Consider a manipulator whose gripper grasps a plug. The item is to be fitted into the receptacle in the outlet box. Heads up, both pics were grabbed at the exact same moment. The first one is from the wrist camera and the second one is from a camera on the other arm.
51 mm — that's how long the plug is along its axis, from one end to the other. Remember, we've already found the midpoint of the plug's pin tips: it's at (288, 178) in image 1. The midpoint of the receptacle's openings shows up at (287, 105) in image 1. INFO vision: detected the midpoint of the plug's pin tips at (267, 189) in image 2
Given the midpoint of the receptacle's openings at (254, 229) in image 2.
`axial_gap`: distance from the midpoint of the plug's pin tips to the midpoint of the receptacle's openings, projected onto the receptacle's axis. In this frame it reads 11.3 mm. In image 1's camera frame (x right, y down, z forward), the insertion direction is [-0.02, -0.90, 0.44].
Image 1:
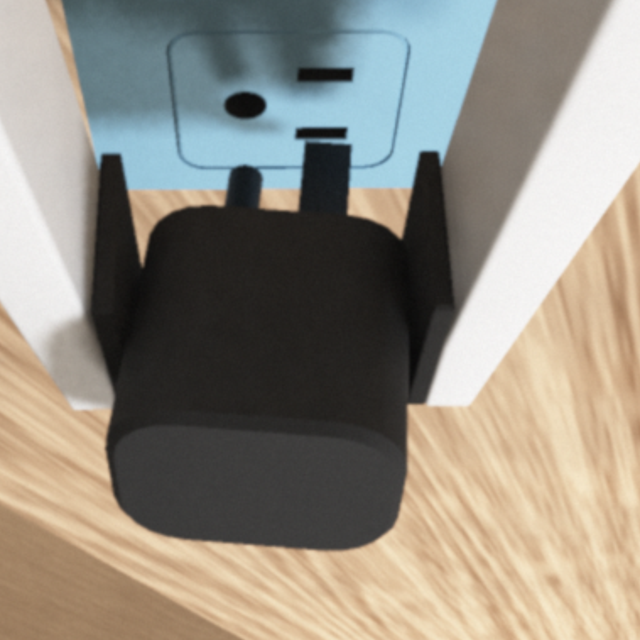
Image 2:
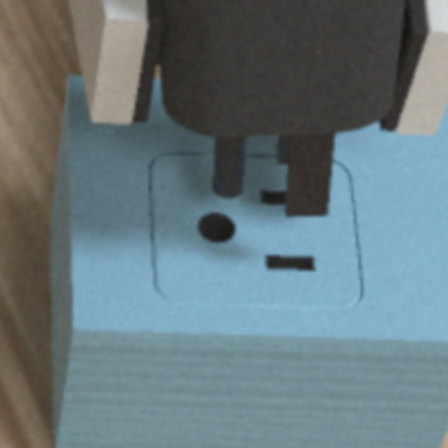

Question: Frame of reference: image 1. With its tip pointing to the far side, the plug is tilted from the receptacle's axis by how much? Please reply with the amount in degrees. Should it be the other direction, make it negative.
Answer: 13

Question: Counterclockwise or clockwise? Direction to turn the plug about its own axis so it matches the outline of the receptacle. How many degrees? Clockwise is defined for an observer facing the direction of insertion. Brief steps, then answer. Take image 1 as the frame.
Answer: Across its tip, its midline runs from (229, 174) to (348, 182)
Matched to the receptacle, that would run from (229, 174) to (348, 182)
So it's rolled about 0°
Answer: 0°

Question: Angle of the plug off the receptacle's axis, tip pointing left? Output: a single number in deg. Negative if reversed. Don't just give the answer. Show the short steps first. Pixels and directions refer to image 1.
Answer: Tip at (288, 178)
50 mm back along its center line: (255, 485)
If it were straight, that would be at (297, 527)
The difference has a component of 39.9 px left
At about 8.74 px/mm, that's 39.9 / 8.74 = 4.6 mm
Its tail end leans asin(4.6 / 50) = 5° that way, so its tip points right
Answer: -5

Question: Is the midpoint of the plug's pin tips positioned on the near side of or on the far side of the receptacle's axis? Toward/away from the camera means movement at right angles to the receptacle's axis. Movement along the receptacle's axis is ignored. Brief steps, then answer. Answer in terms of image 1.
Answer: Image 1: tip at (288, 178), receptacle at (287, 105)
Image 2: tip at (267, 189), receptacle at (254, 229)
Let g be the gap along the axis, d the offset away from image 1's camera, and s the offset to the right in image 1
s ≈ 0.0 mm
In image 1 it looks 9.8 mm out along the axis: 0.78 g + 0.63 d = 9.8
In image 2 it looks 6.1 mm out along the axis: 0.64 g - 0.73 d + 0.22 s = 6.1
Solving: g = 11.3 mm, d = 1.6 mm
Answer: far side
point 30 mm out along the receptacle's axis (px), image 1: (291, 290)
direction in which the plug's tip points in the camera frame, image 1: [0.08, -0.78, 0.62]
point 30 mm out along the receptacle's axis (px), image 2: (288, 95)
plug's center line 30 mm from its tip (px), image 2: (278, 16)
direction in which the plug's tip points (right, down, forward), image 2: [0.04, 0.67, 0.74]
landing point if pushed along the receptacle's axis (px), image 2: (255, 237)
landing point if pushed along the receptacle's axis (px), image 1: (287, 112)

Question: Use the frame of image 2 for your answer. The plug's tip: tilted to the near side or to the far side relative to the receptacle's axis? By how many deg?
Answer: near side, 11°

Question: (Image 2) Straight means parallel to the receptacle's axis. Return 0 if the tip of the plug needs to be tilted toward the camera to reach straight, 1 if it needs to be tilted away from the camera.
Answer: 1

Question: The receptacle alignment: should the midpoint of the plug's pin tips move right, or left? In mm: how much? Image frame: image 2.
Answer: left, 0.4 mm
